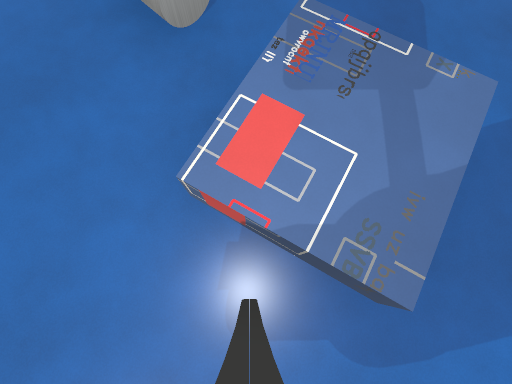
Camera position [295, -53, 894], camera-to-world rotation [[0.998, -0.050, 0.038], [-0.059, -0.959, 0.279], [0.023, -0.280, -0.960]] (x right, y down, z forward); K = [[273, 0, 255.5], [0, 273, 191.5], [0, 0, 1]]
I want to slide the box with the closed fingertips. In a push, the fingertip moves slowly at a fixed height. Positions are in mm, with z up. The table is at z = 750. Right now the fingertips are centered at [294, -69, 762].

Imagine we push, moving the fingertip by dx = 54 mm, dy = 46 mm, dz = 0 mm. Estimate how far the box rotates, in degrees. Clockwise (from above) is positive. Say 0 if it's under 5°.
-17

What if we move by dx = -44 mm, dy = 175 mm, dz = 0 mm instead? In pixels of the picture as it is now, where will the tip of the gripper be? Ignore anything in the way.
[163, 7]
